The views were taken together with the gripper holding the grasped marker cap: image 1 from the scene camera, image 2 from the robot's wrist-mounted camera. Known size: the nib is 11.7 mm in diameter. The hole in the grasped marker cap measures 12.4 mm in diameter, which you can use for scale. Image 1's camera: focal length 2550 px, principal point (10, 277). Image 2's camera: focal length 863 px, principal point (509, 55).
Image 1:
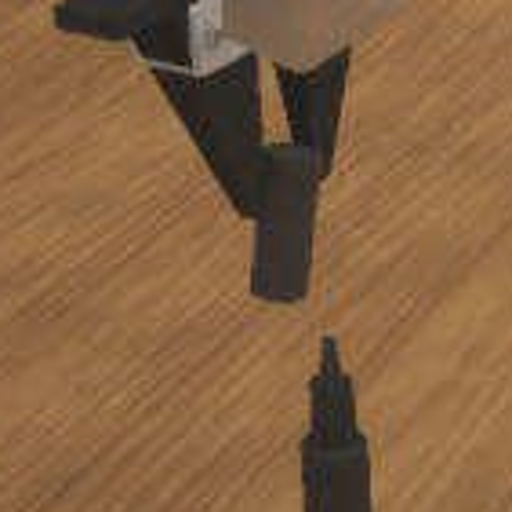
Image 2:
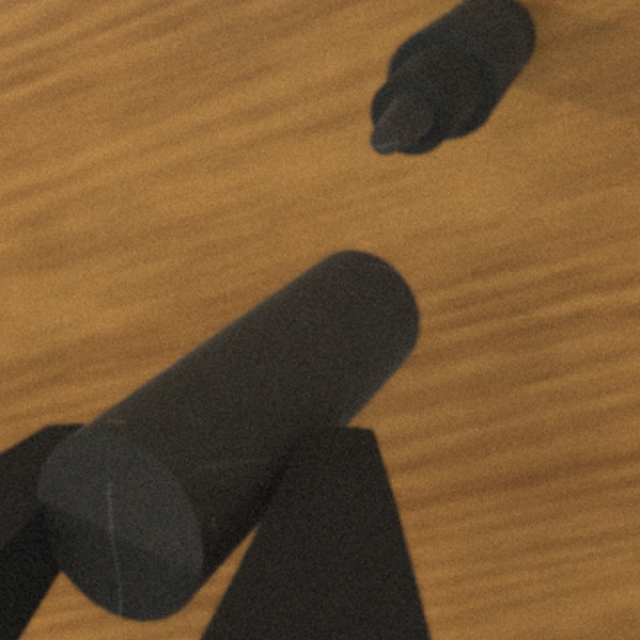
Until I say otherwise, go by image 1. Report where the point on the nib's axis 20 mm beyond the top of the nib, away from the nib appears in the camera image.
(325, 262)
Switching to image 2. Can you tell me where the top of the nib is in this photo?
(384, 141)
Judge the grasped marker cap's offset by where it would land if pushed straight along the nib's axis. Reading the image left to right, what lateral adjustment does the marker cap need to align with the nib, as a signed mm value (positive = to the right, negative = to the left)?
+1.1 mm
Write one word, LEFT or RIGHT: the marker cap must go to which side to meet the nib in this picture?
RIGHT
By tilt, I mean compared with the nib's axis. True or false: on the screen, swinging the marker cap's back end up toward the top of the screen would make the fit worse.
True
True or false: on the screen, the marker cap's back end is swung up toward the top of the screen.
True
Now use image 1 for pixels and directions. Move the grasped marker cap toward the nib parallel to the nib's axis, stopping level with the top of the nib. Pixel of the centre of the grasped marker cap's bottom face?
(279, 318)
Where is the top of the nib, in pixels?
(329, 339)
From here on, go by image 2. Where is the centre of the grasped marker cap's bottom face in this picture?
(361, 311)
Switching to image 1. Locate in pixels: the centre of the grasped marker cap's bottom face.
(278, 293)
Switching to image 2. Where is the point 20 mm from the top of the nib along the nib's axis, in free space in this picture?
(319, 205)
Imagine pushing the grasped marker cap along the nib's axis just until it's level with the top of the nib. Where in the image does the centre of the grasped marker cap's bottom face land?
(379, 283)
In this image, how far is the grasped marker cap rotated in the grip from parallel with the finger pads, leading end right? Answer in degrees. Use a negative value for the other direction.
15
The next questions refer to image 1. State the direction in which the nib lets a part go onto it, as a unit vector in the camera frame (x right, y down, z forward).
[0.09, 0.91, 0.40]
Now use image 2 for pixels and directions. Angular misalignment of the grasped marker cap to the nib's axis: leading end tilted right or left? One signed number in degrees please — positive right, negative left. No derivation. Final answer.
9
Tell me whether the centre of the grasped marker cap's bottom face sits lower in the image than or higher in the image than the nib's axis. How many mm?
Lower, 17.5 mm
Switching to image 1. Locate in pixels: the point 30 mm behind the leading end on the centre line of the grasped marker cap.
(290, 175)
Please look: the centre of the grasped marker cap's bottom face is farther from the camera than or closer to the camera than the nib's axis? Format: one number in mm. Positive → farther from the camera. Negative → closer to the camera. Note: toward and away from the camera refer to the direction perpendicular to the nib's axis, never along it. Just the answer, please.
13.1
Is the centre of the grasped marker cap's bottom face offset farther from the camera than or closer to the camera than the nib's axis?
Farther
